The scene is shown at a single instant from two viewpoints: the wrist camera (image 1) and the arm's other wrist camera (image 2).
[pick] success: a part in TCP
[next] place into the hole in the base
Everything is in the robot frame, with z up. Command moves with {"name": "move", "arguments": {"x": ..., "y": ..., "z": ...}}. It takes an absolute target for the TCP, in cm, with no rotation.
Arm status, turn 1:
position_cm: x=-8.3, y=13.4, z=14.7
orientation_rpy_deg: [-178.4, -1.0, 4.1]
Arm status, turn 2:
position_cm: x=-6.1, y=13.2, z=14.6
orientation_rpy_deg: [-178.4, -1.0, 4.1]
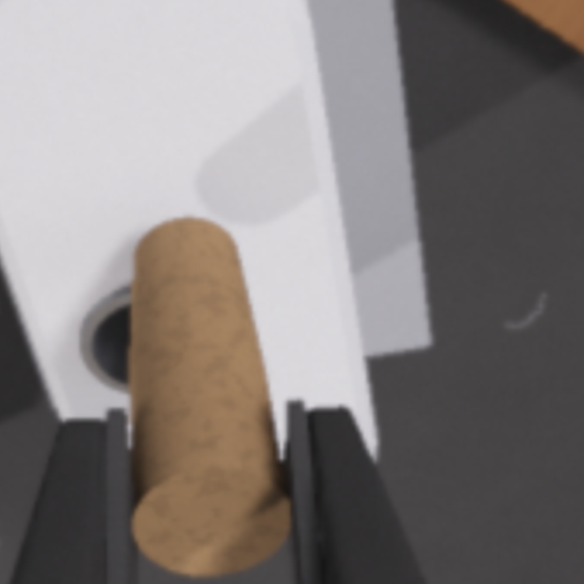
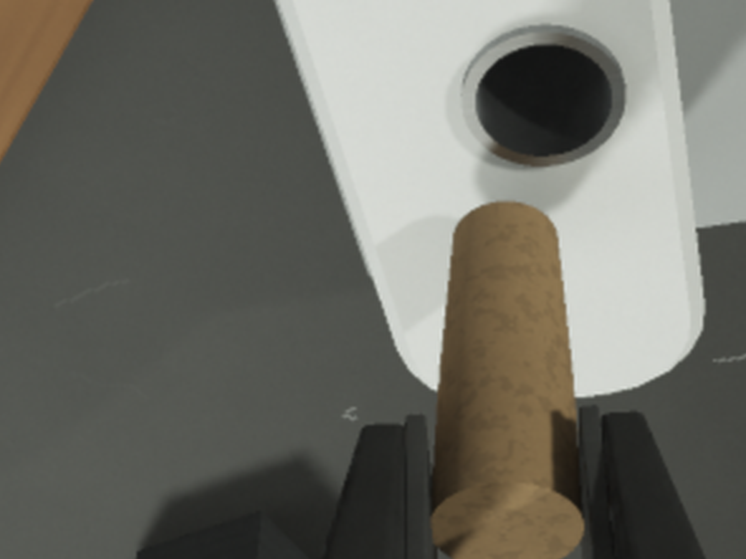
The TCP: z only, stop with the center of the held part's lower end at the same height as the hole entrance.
{"name": "move", "arguments": {"x": -6.1, "y": 13.2, "z": 14.3}}
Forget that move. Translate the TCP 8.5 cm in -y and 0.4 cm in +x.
{"name": "move", "arguments": {"x": -5.7, "y": 4.7, "z": 14.6}}
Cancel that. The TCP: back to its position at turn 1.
{"name": "move", "arguments": {"x": -8.3, "y": 13.4, "z": 14.7}}
